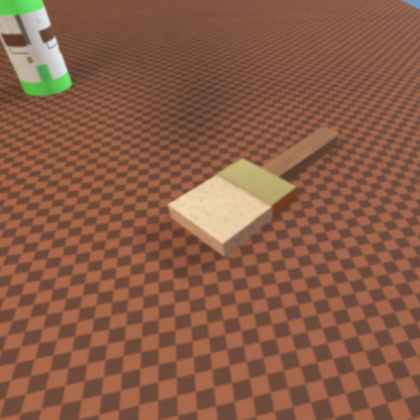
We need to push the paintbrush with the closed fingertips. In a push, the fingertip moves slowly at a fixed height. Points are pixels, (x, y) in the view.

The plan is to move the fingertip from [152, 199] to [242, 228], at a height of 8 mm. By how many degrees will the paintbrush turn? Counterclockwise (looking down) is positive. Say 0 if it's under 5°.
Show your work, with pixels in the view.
In the view, it goes mostly right.
The center of mass is at [260, 184].
The push's line passes below the center of mass.
Pushing right, below the center of mass, turns it counterclockwise.
Answer: 31
